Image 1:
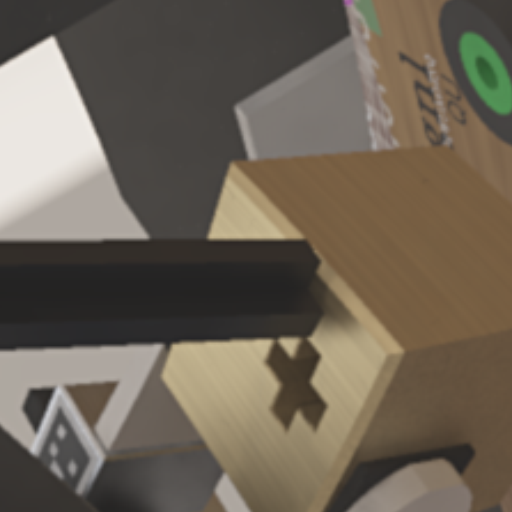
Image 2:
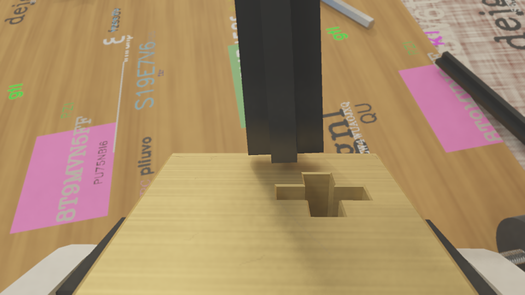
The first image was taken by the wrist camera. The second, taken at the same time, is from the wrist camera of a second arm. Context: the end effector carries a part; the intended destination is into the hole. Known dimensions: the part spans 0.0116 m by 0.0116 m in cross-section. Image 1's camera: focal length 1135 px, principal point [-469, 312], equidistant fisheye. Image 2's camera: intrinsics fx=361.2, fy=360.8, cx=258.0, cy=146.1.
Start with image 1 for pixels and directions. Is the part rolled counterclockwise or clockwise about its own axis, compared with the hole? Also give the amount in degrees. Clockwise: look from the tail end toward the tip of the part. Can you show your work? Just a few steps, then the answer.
Across its tip, its midline runs from [274, 327] to [314, 250]
Matched to the hole, that would run from [276, 329] to [312, 247]
So it's rolled about 4° clockwise
Final answer: clockwise, 4°
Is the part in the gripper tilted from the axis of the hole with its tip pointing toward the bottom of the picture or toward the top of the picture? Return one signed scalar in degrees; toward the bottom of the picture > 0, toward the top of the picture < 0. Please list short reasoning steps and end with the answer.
Tip at [294, 289]
30 mm back along its center line: [74, 294]
If it were straight, that would be at [77, 321]
The difference has a component of 26.9 px toward the top of the picture
At about 9.8 px/mm, that's 26.9 / 9.8 = 2.7 mm
Its tail end leans asin(2.7 / 30) = 5° that way, so its tip points toward the bottom of the picture
Final answer: 5
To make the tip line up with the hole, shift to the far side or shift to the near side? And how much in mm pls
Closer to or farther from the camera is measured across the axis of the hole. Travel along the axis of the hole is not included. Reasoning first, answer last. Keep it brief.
Image 1: tip at [294, 289], hole at [294, 383]
Image 2: tip at [286, 150], hole at [321, 191]
Let g be the gap along the axis, d the offset away from image 1's camera, and s the offset downward in image 1
s ≈ -10.6 mm
In image 1 it looks -2.0 mm out along the axis: 0.78 g + 0.63 d + 0.03 s = -2.0
In image 2 it looks 6.1 mm out along the axis: 0.88 g - 0.38 d - 0.27 s = 6.1
Solving: g = 1.6 mm, d = -4.7 mm
Final answer: far side, 4.7 mm
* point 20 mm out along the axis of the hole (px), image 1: [160, 409]
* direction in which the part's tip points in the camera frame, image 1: [1.00, -0.02, 0.01]
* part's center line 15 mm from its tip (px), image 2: [280, 52]
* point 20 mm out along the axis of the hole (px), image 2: [330, 33]
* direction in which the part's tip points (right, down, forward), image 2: [0.08, 0.95, 0.29]
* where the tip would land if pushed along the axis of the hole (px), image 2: [285, 159]
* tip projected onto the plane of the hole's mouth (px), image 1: [305, 288]
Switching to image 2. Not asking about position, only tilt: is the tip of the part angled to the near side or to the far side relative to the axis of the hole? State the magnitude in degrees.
near side, 3°
